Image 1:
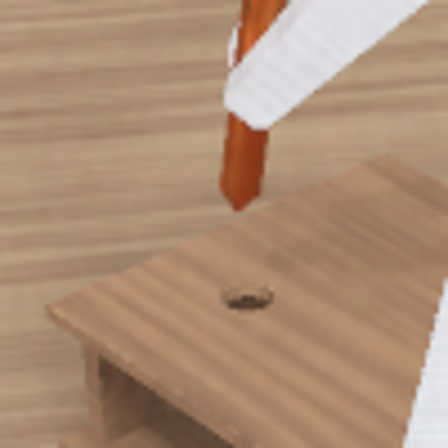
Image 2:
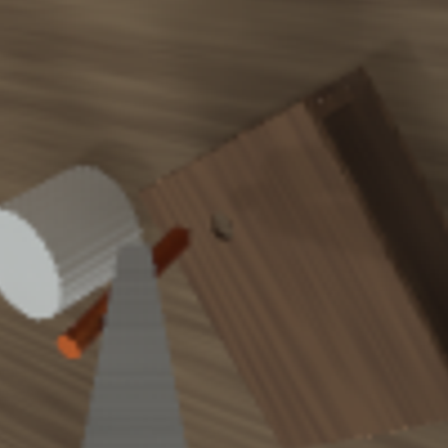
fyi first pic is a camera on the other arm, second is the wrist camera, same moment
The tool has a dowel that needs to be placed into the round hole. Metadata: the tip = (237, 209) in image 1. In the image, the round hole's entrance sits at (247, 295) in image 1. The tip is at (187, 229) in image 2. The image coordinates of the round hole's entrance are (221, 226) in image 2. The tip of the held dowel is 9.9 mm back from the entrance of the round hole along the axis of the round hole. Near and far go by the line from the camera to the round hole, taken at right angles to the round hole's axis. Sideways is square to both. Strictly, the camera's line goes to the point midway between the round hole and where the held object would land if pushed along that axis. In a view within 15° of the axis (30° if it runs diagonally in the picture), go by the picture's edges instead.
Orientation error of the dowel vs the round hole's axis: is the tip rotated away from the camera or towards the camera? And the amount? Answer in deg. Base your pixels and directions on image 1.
away, 5°
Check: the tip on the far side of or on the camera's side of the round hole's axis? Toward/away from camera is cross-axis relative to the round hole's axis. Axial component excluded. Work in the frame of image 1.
far side
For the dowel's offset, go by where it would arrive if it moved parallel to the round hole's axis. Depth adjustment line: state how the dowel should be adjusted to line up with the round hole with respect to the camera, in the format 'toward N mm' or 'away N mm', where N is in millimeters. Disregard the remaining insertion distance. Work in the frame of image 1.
toward 4 mm
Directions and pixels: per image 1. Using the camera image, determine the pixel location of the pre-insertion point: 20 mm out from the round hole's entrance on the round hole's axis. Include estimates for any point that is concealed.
(241, 151)
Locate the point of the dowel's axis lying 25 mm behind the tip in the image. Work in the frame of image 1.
(260, 31)
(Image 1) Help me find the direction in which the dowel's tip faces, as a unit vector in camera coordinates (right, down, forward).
[-0.17, 0.74, 0.66]
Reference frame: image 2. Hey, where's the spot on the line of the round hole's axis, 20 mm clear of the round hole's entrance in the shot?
(158, 268)
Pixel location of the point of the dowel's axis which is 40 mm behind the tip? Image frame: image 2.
(69, 346)
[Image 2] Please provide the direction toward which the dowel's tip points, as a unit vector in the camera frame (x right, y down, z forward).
[0.56, -0.49, 0.67]
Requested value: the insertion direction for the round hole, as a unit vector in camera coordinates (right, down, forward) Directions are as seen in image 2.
[0.68, -0.38, 0.63]
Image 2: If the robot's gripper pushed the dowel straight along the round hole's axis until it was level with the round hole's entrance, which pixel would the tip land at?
(218, 210)
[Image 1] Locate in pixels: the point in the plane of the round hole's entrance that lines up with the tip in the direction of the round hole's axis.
(240, 279)
